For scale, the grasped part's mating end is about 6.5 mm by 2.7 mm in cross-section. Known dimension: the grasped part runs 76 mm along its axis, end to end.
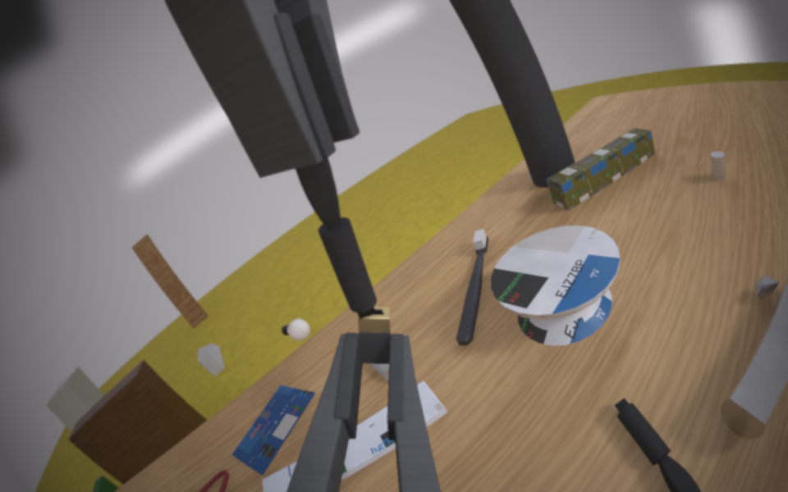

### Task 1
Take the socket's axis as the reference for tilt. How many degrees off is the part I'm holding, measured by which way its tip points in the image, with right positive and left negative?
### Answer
13°

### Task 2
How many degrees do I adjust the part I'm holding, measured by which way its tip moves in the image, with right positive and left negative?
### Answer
-13°

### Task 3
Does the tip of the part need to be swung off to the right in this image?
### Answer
No.

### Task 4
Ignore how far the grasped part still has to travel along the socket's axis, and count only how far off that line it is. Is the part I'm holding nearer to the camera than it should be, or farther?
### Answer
It's nearer than it should be.

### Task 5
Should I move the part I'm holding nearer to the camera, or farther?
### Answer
I should move it farther.

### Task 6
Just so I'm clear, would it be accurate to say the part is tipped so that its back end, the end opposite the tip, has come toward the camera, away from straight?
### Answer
Yes

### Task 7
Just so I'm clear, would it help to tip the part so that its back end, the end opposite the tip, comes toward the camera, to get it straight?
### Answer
No

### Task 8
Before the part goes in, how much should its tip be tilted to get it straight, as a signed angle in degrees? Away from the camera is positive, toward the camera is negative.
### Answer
-9°

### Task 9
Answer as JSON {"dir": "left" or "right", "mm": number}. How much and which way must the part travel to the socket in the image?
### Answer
{"dir": "right", "mm": 2.6}

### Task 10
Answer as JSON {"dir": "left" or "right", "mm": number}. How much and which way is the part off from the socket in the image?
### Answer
{"dir": "left", "mm": 2.6}

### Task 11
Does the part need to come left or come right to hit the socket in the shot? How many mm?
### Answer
Right, 2.6 mm

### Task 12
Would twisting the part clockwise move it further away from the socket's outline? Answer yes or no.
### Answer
No

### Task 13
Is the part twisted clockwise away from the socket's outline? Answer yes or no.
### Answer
No

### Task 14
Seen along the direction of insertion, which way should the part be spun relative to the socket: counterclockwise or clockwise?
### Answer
It should be spun clockwise.
